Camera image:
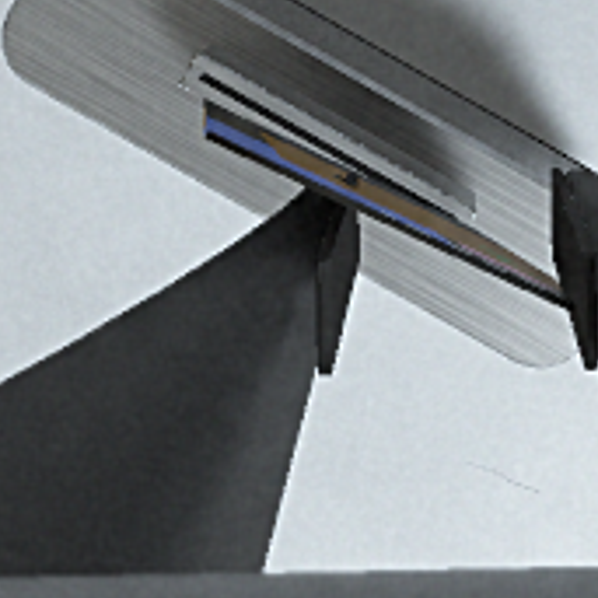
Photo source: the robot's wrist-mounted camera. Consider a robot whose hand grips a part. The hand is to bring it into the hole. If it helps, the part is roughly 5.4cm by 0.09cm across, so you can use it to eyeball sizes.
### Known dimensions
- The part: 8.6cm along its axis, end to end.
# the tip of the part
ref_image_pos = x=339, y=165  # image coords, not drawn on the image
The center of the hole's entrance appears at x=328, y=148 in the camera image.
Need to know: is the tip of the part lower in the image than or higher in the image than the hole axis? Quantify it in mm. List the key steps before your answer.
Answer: Leading end at x=339, y=165, hole at x=328, y=148
Gap along the axis ≈ 6.5 mm
Pushed straight in, it lands at x=342, y=156
Its miss has a component of 8.3 px down in the image
Scale that way ≈ 5.35 px/mm
Offset = 8.3 / 5.35 = 1.6 mm
Final answer: Lower, 1.6 mm
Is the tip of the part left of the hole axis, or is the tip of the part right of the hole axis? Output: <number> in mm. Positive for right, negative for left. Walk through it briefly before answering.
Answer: Leading end at x=339, y=165, hole at x=328, y=148
Gap along the axis ≈ 6.5 mm
Pushed straight in, it lands at x=342, y=156
Its miss has a component of 14.4 px right
Scale that way ≈ 5.36 px/mm
Offset = 14.4 / 5.36 = 2.7 mm
Final answer: 2.7
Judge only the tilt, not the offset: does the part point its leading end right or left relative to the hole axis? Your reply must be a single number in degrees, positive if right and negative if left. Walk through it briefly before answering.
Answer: Leading end at x=339, y=165
50 mm back along its center line: x=386, y=202
If it were straight, that would be at x=300, y=260
The difference has a component of 84.8 px right
At about 7.46 px/mm, that's 84.8 / 7.46 = 11.4 mm
Its back end leans asin(11.4 / 50) = 13° that way, so its leading end points left
Final answer: -13
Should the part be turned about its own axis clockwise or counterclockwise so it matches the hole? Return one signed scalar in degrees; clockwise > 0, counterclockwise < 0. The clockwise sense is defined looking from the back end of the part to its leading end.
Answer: 3
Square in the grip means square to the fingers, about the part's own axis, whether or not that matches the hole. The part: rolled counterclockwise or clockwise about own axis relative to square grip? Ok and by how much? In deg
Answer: Clockwise, 27°
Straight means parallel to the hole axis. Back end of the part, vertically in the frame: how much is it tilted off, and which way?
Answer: 8°, up
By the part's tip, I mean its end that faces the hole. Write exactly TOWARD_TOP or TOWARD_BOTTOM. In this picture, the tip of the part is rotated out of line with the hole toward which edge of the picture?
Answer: TOWARD_BOTTOM
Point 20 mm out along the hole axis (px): x=314, y=176
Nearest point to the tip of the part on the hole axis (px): x=324, y=157
